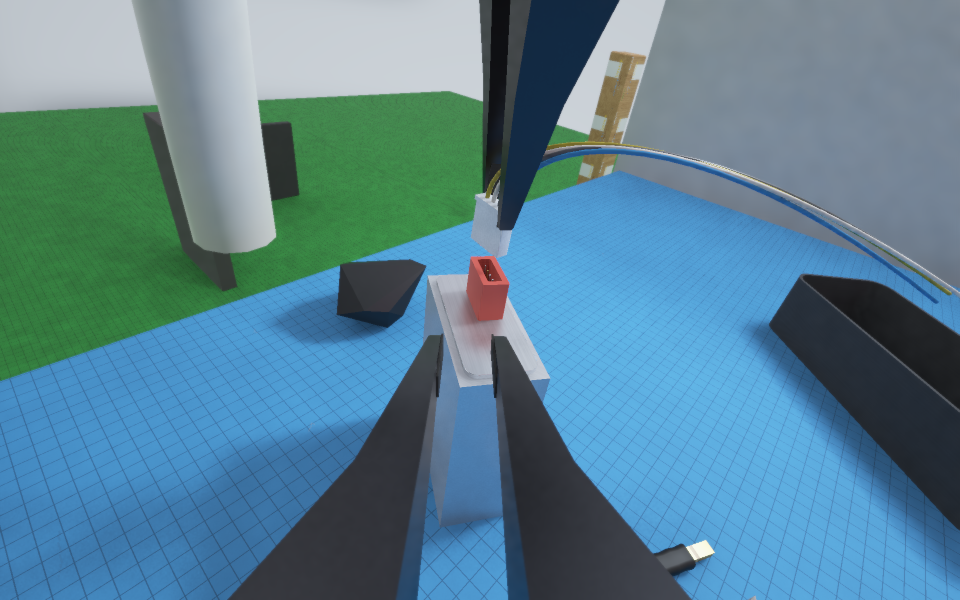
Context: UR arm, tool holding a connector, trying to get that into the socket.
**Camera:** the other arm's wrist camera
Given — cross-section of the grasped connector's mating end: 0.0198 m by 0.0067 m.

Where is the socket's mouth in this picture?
(489,269)

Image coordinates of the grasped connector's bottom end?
(488,246)

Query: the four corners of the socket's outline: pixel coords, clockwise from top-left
(477,259), (490,259), (502,281), (487,281)

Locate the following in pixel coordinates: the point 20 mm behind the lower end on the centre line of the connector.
(495,208)

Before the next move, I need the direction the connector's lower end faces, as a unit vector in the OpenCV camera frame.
[-0.15, 0.77, 0.62]

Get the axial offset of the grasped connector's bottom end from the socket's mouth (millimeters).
10 mm

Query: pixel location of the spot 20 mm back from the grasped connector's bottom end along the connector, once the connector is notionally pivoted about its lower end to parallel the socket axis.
(494,206)

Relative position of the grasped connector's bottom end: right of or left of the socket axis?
left

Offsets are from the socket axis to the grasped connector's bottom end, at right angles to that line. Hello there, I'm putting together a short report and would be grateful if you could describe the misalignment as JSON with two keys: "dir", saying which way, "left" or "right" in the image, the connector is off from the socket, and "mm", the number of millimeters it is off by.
{"dir": "left", "mm": 2}

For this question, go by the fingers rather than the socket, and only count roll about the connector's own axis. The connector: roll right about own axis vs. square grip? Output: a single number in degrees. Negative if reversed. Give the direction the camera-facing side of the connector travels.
25

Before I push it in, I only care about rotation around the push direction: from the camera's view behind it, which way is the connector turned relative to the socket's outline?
Counterclockwise

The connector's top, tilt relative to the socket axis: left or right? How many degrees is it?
right, 2°

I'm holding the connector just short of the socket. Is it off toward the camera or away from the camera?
It's off away from the camera.

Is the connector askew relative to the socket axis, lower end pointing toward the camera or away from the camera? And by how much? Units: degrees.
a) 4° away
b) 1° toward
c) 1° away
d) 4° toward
a

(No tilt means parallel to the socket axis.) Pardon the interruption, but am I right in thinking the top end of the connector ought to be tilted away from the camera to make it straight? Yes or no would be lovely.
Yes
